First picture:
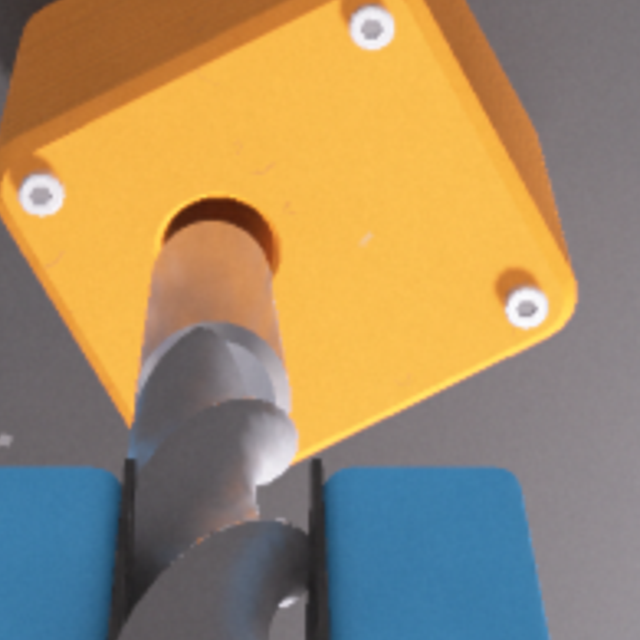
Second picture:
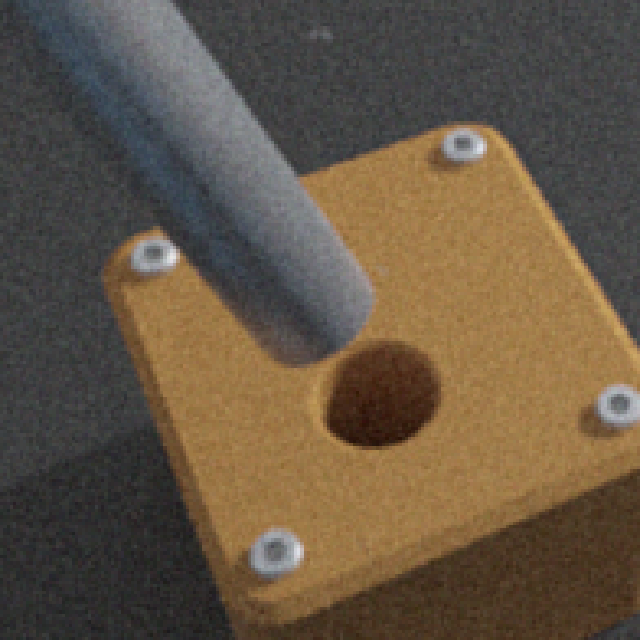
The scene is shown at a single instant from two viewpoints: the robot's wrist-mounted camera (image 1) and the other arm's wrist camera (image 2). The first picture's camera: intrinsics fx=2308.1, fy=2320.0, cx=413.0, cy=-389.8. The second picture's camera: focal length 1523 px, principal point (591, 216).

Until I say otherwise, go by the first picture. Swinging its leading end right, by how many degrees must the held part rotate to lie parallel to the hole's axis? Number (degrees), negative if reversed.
1

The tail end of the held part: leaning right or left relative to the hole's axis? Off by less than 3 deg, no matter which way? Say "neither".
neither

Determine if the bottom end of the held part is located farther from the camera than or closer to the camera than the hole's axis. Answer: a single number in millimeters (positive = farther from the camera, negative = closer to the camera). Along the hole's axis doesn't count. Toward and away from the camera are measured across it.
-3.8

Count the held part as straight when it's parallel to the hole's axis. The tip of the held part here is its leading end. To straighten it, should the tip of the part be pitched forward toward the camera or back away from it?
The tip should be pitched forward toward the camera.
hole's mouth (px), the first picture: (217, 251)
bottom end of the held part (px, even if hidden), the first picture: (210, 280)
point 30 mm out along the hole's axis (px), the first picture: (211, 420)
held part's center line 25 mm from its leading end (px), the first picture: (211, 329)
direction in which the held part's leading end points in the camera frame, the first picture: [-0.09, 0.12, 0.99]
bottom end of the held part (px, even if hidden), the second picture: (321, 321)
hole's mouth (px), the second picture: (376, 394)
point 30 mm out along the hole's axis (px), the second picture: (344, 193)
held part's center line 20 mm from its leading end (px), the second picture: (210, 179)
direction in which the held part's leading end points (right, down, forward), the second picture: [0.32, 0.62, 0.72]
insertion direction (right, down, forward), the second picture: [-0.02, 0.63, 0.77]
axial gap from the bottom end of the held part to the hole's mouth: 12.5 mm
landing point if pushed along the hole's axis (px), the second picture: (336, 396)
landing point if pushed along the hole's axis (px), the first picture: (213, 217)

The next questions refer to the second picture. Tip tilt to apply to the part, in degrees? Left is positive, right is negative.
+19°

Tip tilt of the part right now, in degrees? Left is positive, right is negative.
-19°
